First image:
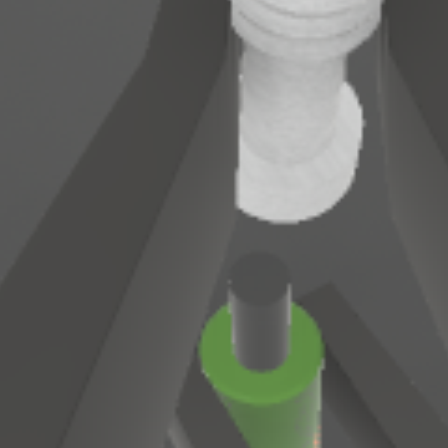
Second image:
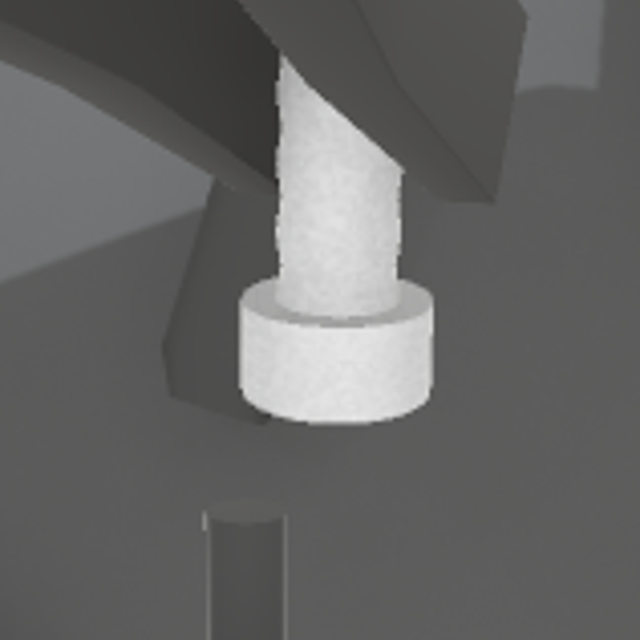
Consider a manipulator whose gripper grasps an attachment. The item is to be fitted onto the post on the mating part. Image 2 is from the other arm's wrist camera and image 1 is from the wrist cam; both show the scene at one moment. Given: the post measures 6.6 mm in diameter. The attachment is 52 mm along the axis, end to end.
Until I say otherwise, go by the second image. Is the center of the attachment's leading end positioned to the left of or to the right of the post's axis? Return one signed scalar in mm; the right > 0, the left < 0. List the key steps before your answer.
Leading end at (336, 391), post at (246, 511)
Gap along the axis ≈ 7.9 mm
Pushed straight on, it lands at (334, 482)
Its miss has a component of 87.8 px to the right
Scale that way ≈ 12.15 px/mm
Offset = 87.8 / 12.15 = 7.2 mm
Answer: 7.2
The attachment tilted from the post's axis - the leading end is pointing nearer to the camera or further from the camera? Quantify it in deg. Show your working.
If it were straight, the attachment would be seen about 76° from end-on
It's seen about 70° from end-on
Its tail end leans 76 - 70 = 6° nearer to the camera, so its leading end points further from the camera
Answer: further, 6 deg
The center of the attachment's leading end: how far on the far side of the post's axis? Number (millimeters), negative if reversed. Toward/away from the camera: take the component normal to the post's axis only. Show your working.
The second image: leading end at (336, 391), post at (246, 511)
The first image: leading end at (282, 156), post at (259, 278)
Let g be the gap along the axis, d the offset away from the second image's camera, and s the offset to the right in the second image
s ≈ 7.2 mm
In the second image it looks 9.9 mm out along the axis: 0.95 g + 0.3 d - 0.01 s = 9.9
In the first image it looks 12.9 mm out along the axis: 0.46 g + 0.79 d + 0.41 s = 12.9
Solving: g = 8.0 mm, d = 7.9 mm
Answer: 7.9
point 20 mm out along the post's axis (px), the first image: (257, 182)
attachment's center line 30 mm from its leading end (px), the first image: (300, 10)
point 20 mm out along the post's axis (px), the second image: (246, 265)
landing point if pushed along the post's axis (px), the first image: (282, 194)
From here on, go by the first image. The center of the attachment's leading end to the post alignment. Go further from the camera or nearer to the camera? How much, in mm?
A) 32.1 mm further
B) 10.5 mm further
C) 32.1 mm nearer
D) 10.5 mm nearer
D
